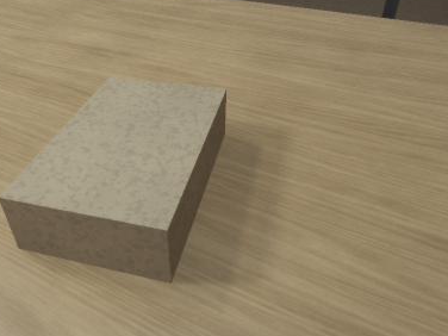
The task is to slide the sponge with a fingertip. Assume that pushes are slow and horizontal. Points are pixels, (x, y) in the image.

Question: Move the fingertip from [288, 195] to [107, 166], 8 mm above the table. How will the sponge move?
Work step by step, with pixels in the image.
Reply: In the image, it goes mostly left.
The center of mass is at [134, 159]. Projected to the push's height, it's at [135, 171].
The push's line passes through the center of mass.
Pushing left, through the center of mass, slides it with almost no turn.
Answer: It slides along with almost no turn.
